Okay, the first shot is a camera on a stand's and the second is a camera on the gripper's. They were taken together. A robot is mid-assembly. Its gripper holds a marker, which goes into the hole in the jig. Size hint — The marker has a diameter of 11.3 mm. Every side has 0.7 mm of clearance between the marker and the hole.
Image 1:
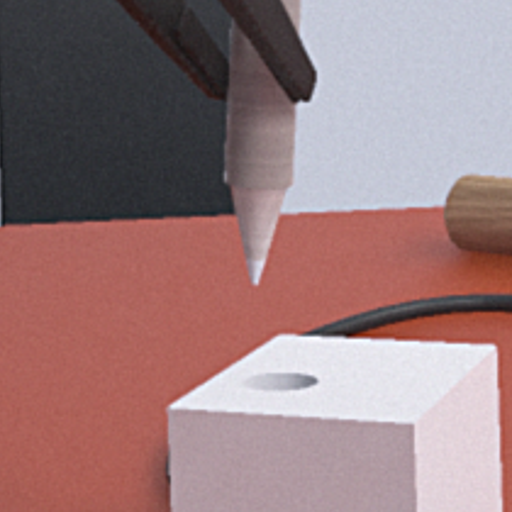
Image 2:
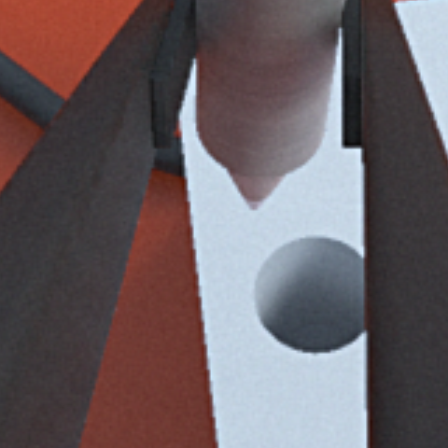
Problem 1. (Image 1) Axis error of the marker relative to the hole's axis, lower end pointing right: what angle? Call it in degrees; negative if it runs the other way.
-5

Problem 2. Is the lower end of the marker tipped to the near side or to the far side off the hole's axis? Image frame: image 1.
Far side

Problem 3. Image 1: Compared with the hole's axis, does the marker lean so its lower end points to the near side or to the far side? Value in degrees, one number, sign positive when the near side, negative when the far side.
-2

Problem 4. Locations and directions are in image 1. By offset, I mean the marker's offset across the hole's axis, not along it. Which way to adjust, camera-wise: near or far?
Near.

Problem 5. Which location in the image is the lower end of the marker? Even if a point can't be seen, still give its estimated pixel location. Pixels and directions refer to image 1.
(254, 283)

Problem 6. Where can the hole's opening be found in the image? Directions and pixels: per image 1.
(280, 381)

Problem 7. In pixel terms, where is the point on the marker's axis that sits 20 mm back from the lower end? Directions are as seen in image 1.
(259, 163)

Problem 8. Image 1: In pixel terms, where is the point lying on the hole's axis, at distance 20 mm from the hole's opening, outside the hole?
(275, 260)

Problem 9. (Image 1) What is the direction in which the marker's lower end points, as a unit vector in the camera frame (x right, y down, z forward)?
[-0.04, 1.00, 0.08]

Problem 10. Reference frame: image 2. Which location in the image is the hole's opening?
(315, 293)

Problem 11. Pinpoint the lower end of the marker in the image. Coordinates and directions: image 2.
(253, 204)

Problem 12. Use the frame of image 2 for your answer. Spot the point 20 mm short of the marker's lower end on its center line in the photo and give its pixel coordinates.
(262, 101)

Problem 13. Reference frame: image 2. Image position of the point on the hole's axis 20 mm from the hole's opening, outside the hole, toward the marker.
(310, 208)

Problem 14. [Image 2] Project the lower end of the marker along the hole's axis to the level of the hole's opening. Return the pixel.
(262, 270)

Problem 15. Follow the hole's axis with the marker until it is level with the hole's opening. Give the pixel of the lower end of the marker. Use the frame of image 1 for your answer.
(257, 375)
